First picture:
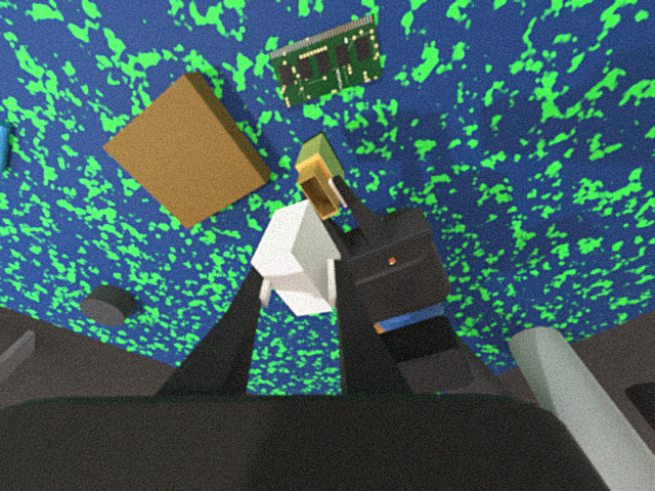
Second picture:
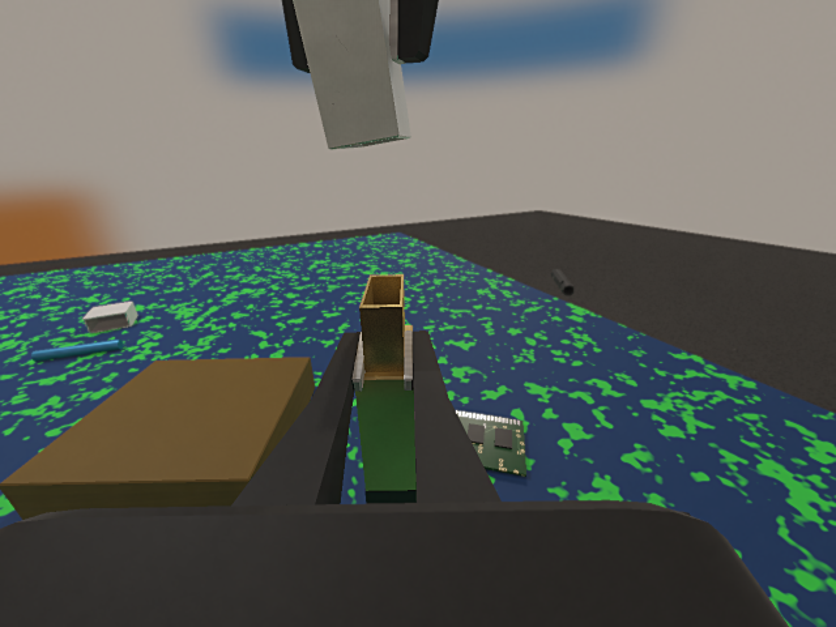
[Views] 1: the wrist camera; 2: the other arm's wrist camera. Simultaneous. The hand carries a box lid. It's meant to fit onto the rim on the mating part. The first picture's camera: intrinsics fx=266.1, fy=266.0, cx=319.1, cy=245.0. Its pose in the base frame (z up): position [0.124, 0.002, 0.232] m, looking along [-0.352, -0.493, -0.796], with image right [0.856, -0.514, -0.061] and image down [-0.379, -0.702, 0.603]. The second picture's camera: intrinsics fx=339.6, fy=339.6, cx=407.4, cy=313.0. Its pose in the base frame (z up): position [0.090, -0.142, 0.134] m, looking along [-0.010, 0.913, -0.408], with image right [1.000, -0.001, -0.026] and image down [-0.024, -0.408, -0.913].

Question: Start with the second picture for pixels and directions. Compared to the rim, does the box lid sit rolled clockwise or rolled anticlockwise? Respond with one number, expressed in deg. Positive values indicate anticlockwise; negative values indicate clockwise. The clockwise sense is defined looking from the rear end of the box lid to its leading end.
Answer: -5.3
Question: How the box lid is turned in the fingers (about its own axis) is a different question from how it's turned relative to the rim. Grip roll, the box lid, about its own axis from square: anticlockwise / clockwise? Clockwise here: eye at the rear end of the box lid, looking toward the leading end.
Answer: anticlockwise
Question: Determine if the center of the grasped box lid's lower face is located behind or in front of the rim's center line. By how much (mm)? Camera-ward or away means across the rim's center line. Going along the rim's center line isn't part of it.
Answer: 2 mm behind
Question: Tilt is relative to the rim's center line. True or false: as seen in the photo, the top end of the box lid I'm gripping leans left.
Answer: True
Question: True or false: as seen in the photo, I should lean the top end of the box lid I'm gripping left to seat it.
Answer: False
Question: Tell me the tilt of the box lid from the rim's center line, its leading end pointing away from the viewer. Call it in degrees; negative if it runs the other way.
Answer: 1.3
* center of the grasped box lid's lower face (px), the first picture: (309, 233)
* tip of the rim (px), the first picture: (318, 197)
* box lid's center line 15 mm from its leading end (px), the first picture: (302, 258)
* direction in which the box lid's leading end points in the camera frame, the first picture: [0.16, -0.67, 0.72]
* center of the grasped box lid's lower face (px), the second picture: (376, 143)
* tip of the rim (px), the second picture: (384, 289)
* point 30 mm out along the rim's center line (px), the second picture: (377, 175)
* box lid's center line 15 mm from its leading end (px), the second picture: (362, 70)
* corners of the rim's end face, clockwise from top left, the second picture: (370, 275), (403, 274), (402, 306), (359, 307)
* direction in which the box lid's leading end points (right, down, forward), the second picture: [0.16, 0.89, 0.43]
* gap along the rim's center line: 37 mm
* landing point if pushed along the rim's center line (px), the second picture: (384, 286)
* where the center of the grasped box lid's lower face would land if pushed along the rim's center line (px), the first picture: (316, 194)
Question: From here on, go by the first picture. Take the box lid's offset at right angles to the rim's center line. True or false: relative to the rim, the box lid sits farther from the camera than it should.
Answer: False
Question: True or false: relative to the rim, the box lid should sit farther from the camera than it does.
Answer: True
